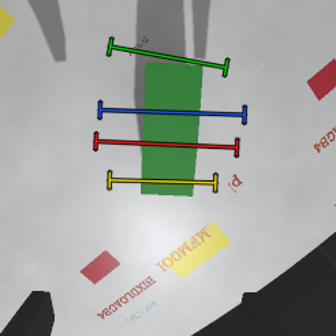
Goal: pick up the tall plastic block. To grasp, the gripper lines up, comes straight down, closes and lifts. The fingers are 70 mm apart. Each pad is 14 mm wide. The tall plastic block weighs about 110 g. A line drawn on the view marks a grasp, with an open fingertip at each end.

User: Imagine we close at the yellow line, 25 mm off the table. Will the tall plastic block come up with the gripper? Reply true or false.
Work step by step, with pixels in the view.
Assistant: Open fingertips: (109, 180) and (215, 182)
Way in: clear.
The fingers overlap it by 44 mm from their tips.
Width at the pads: 27 mm
Once gripped, the pads press on it head-on.
Weight: about 110 g
Center of mass: (166, 122), 34 mm horizontally from the middle of where it's gripped
The pads can hold that.
Answer: true
